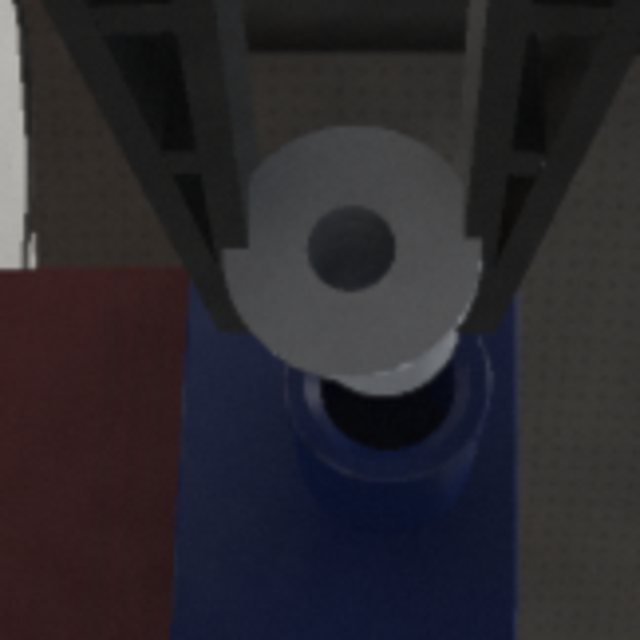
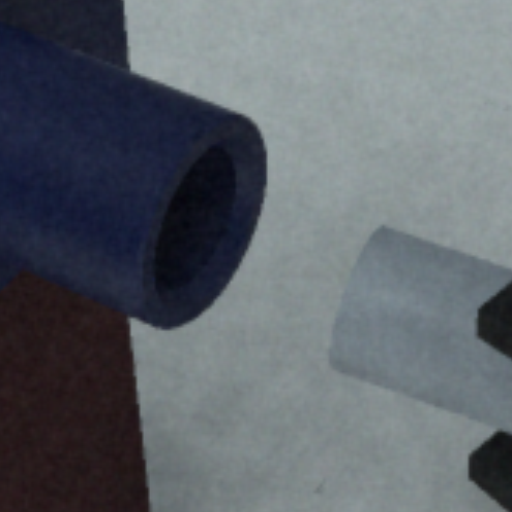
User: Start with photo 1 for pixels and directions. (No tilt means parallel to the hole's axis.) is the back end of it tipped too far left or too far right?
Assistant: left
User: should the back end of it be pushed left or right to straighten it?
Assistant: right
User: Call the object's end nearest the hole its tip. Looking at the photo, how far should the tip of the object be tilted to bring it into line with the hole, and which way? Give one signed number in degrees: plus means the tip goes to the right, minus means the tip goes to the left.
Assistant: -4.7°
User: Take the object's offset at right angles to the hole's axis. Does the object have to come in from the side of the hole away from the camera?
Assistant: Yes
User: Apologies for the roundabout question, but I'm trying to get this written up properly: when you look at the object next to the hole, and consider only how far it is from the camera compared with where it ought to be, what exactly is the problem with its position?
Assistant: It's too far from the camera
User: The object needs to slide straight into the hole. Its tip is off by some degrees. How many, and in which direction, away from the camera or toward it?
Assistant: 8.6 degrees, away from the camera.
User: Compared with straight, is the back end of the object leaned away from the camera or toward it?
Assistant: Toward the camera
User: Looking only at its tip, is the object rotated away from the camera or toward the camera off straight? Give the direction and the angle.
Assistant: Away from the camera, 8.6°
